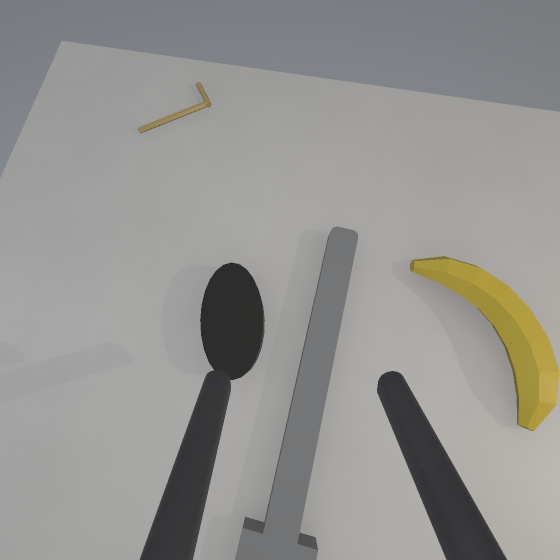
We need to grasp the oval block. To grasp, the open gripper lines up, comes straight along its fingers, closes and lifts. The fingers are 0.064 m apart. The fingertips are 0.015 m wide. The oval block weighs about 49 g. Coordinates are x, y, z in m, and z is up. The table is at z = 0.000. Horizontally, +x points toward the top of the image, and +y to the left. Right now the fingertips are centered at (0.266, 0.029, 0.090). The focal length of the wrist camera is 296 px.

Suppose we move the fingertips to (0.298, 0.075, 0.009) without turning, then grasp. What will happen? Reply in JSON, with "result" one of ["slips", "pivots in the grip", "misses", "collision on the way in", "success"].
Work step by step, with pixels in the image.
Open fingertips: (189, 324) and (276, 325)
Their height above the table: 0.009 m
Way in: clear.
The fingers overlap it by 0.017 m from their tips.
Width at the pads: 0.043 m
Once gripped, the pads press on it about 5° from head-on.
Weight: about 49 g
Center of mass: (233, 320)
The pads can hold that.
Answer: {"result": "success"}

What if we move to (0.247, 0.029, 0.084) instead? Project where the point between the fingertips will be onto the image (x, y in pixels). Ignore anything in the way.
(303, 426)

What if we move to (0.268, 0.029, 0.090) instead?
(303, 378)

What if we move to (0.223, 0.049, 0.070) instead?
(260, 473)

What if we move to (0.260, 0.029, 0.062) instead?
(300, 389)

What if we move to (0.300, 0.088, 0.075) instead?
(187, 310)

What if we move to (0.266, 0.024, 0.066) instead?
(310, 378)

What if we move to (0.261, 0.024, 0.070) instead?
(311, 389)
